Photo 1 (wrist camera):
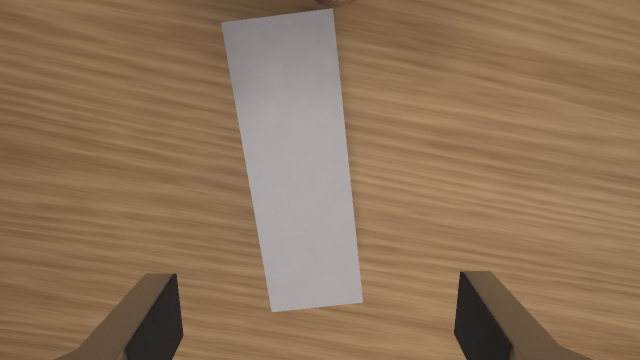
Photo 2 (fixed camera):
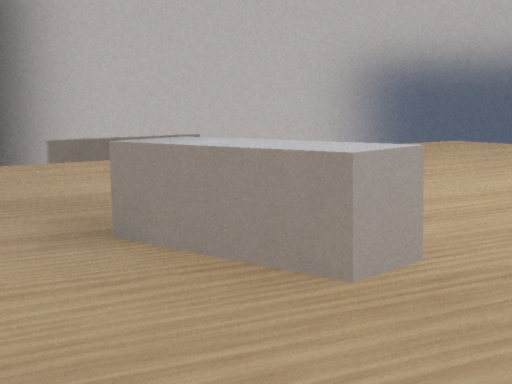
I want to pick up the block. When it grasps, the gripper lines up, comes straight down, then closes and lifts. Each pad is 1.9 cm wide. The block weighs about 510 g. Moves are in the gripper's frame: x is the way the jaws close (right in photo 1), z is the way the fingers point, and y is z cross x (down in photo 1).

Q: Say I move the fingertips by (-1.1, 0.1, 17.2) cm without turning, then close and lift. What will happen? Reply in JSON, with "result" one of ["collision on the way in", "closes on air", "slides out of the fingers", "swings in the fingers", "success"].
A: {"result": "success"}

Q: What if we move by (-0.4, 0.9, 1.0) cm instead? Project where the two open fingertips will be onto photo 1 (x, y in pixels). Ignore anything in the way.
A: (181, 314) and (431, 312)

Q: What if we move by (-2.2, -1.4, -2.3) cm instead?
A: (33, 310) and (390, 307)

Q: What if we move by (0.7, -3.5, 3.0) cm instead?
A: (221, 153) and (459, 152)

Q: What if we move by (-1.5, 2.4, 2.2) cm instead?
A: (161, 331) and (384, 329)

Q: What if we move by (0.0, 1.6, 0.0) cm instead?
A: (185, 354) and (451, 352)
